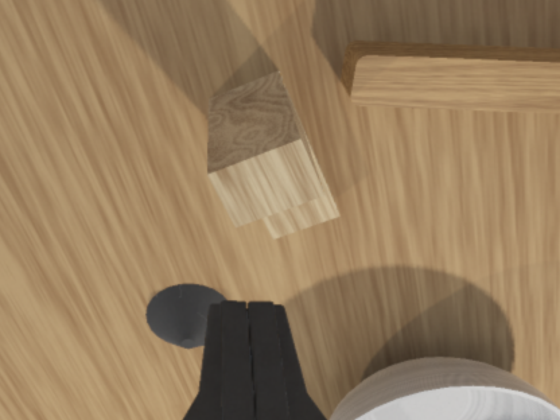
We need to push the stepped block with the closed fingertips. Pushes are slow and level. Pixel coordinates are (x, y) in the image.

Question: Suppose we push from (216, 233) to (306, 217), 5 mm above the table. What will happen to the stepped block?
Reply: It slides, and turns counterclockwise by about 30° (seen from above).
